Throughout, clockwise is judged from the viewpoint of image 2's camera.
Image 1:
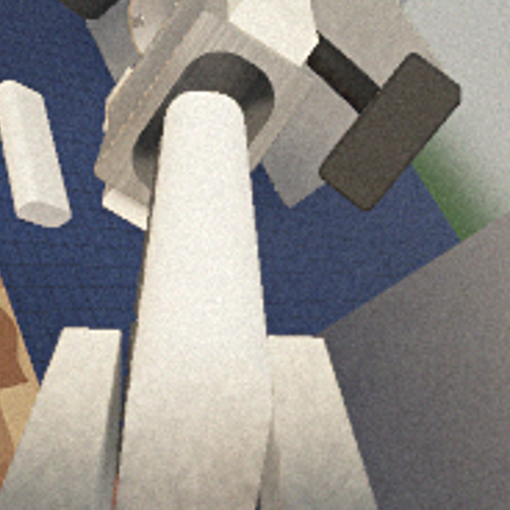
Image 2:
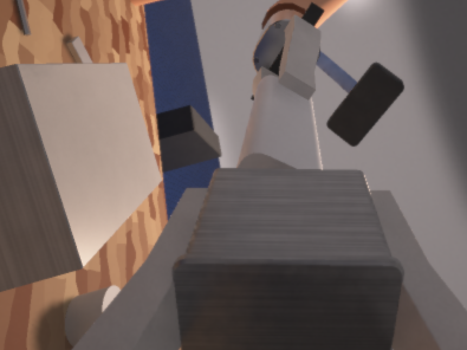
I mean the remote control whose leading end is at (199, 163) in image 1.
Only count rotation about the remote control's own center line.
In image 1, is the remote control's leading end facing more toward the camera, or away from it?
away
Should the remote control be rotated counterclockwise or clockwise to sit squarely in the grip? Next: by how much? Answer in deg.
4.4° clockwise
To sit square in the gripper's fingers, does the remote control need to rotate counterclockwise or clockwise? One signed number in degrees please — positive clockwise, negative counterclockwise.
4.4
